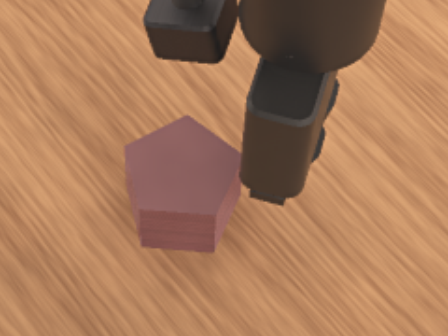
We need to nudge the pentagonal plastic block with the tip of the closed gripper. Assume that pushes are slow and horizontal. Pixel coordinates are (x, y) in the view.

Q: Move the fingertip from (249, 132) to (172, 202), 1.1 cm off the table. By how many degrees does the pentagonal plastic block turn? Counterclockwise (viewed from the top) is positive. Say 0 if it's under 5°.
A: 0
